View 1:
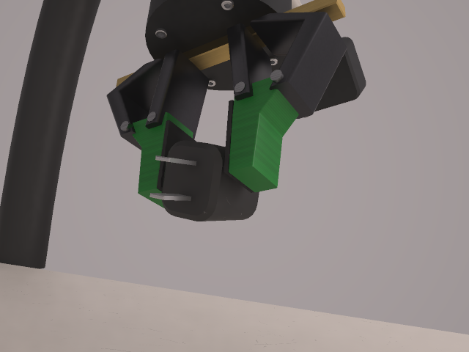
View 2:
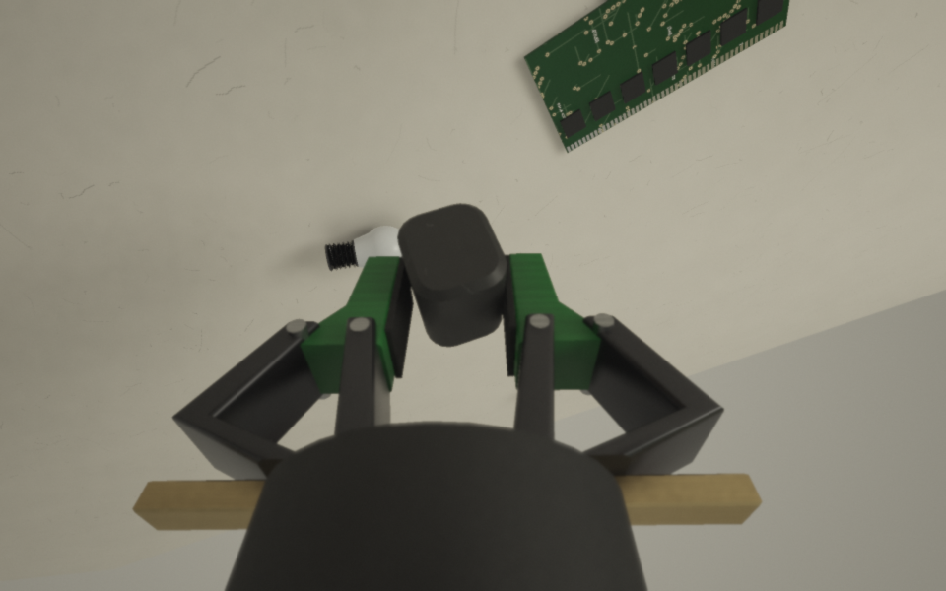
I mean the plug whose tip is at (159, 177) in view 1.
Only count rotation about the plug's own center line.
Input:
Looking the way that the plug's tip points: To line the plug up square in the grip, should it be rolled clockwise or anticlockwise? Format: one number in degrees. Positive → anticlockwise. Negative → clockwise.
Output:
-19

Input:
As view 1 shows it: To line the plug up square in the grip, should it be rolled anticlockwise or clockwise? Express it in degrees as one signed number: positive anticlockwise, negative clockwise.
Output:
+19

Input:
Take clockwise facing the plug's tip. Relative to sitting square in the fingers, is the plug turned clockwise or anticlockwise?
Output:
Clockwise

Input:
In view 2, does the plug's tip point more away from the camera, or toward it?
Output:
Away
